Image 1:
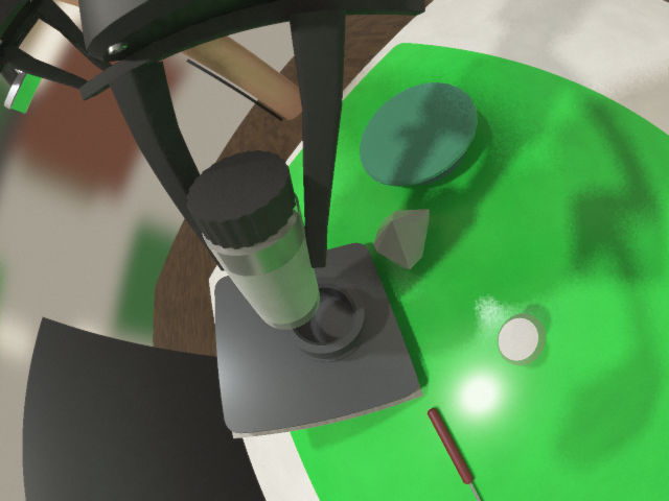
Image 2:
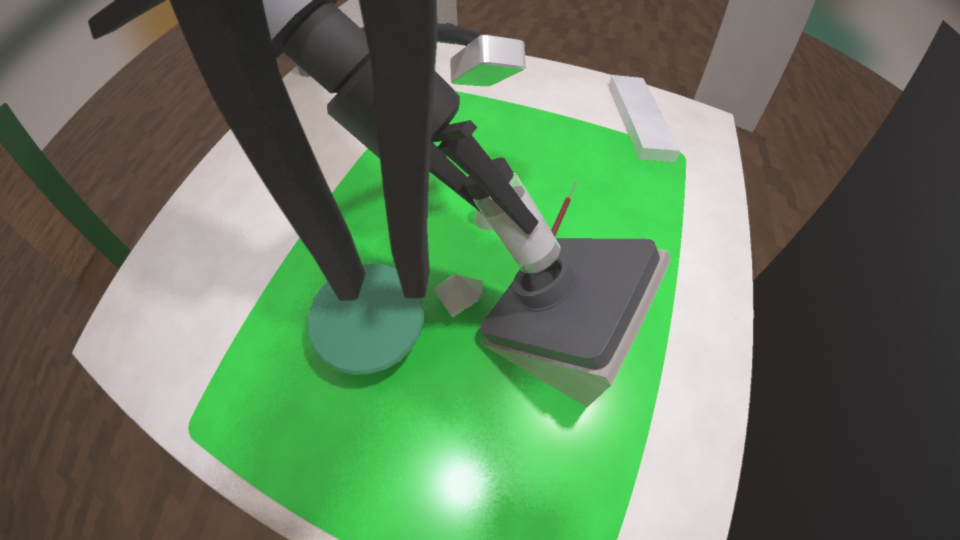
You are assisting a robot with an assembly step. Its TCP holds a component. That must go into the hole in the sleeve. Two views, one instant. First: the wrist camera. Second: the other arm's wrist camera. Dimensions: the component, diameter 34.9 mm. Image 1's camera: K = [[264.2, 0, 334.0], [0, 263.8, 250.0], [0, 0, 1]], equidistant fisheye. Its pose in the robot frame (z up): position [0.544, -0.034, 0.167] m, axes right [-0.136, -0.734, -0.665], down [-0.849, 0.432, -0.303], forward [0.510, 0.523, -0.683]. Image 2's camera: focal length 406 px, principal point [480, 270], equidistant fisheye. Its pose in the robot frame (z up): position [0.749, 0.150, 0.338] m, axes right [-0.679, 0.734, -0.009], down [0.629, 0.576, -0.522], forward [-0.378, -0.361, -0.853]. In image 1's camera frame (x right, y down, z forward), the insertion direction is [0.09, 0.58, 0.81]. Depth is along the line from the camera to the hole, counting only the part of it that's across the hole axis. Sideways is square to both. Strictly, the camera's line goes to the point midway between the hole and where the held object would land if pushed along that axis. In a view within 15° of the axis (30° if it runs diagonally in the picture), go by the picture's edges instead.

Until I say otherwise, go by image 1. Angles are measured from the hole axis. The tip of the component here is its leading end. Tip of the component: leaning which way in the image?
Left
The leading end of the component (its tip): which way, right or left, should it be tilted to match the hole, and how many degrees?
Right, 2°
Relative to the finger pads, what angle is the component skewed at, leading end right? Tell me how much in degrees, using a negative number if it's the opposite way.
-2
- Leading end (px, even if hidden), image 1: [288, 300]
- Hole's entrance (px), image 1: [322, 312]
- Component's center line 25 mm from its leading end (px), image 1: [277, 277]
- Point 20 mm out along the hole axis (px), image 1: [317, 299]
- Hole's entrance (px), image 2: [539, 273]
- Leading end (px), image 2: [541, 258]
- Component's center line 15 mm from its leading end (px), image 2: [531, 244]
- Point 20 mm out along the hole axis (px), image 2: [528, 255]
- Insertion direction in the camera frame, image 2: [0.52, 0.70, 0.49]
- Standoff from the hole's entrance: 20.3 mm
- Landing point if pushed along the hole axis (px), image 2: [552, 277]
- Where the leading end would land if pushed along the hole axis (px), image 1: [296, 314]
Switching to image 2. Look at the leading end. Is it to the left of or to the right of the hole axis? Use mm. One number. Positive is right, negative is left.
+7.0
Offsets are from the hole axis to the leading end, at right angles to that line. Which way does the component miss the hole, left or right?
right
